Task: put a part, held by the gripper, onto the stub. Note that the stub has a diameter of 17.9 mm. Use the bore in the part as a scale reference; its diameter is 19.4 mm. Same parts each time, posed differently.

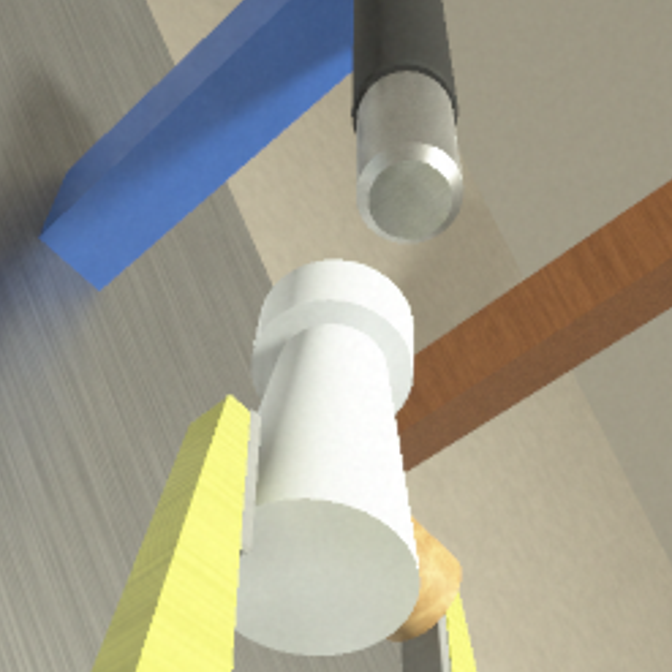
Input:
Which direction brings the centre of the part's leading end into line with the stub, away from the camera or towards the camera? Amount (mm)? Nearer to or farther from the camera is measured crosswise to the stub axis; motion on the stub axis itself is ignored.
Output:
towards, 9 mm
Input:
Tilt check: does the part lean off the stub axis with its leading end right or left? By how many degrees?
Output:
right, 1.9 degrees
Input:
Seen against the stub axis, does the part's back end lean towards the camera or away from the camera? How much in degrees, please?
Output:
towards, 2.2 degrees
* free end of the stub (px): (410, 200)

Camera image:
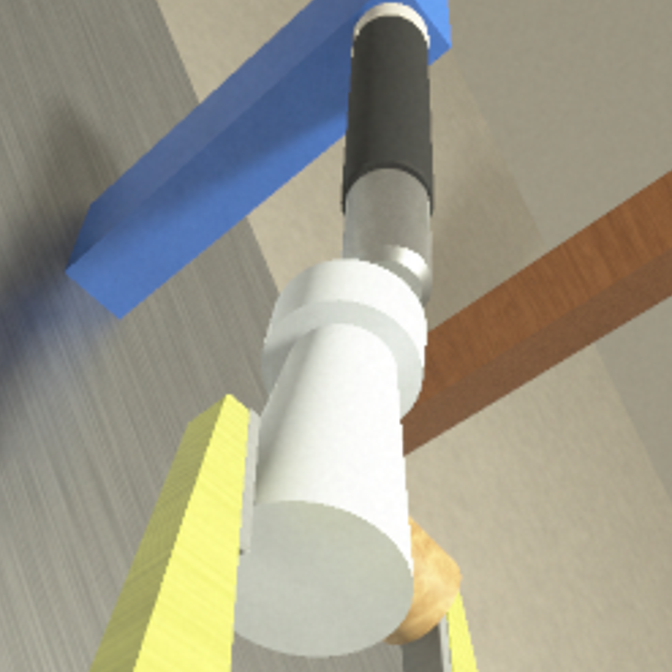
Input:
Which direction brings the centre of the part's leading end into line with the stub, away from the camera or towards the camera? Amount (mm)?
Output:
away, 18 mm
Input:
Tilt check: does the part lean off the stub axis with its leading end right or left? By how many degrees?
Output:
right, 3.4 degrees
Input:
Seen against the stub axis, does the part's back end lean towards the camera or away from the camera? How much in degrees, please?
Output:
towards, 3.5 degrees
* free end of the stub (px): (385, 292)

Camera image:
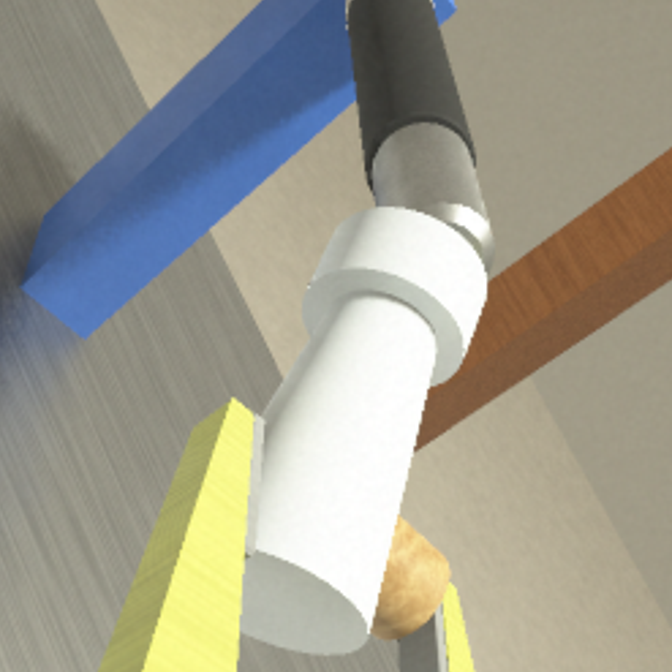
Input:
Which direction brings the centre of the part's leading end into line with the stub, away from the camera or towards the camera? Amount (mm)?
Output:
away, 7 mm
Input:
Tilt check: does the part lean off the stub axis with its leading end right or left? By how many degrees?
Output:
right, 24.1 degrees
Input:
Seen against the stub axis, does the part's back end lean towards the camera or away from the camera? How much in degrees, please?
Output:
away, 12.1 degrees
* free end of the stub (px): (439, 262)

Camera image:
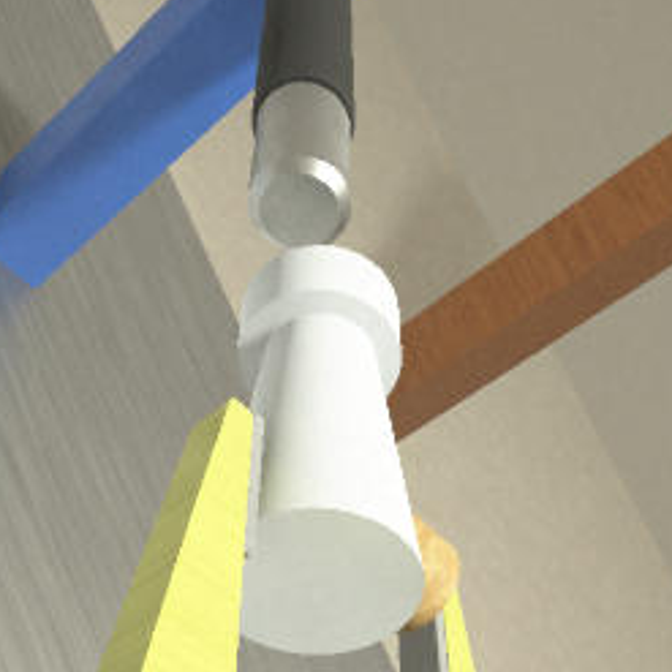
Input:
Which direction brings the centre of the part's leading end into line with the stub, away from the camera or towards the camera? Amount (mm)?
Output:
towards, 2 mm
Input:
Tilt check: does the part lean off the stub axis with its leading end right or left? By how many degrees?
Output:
0.0 degrees
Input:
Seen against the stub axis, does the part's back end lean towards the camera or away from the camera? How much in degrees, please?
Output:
away, 0.1 degrees
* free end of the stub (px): (299, 211)
